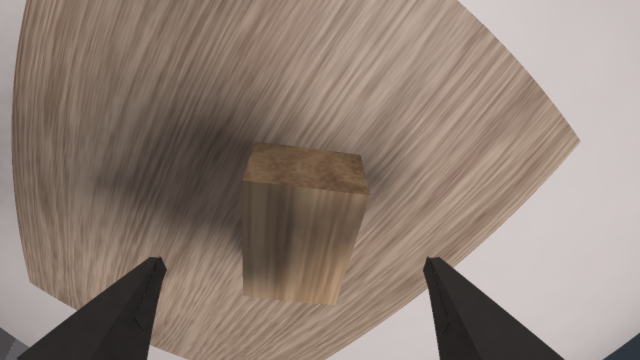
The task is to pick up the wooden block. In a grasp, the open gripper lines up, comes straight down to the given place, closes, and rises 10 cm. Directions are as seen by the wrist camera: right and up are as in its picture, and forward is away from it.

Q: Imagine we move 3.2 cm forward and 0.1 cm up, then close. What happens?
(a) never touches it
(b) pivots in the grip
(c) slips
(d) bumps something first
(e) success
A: e

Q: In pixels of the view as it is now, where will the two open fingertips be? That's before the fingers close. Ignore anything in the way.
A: (194, 244) and (403, 243)

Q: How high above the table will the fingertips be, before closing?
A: 2.6 cm

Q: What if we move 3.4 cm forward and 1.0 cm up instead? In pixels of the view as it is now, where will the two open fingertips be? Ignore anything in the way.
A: (194, 225) and (403, 224)

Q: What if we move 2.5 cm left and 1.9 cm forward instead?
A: (136, 248) and (352, 253)

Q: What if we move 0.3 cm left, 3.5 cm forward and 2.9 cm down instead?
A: (194, 301) and (393, 303)

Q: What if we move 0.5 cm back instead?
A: (159, 266) and (429, 266)

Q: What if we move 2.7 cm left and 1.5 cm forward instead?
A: (128, 250) and (347, 256)

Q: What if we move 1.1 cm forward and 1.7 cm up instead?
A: (173, 216) and (417, 214)

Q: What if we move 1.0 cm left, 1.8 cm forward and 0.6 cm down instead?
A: (164, 265) and (387, 268)

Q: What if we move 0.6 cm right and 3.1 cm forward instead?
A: (204, 248) and (415, 246)
